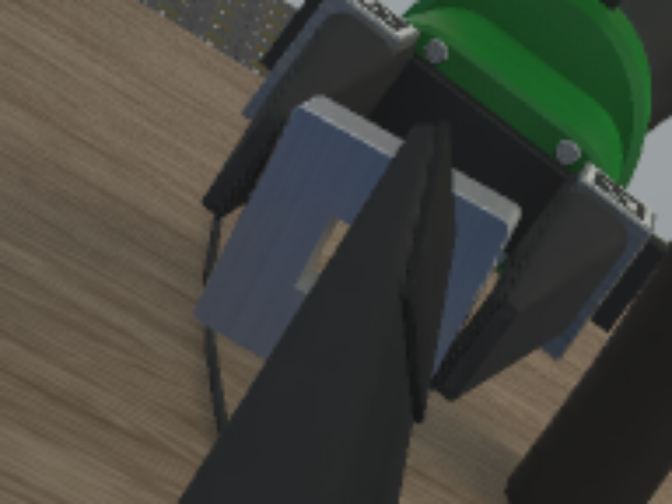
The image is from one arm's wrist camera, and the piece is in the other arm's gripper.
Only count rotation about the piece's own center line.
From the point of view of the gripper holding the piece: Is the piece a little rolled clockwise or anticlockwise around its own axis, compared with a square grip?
Clockwise
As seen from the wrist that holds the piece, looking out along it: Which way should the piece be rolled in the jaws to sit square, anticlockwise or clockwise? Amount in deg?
9° anticlockwise
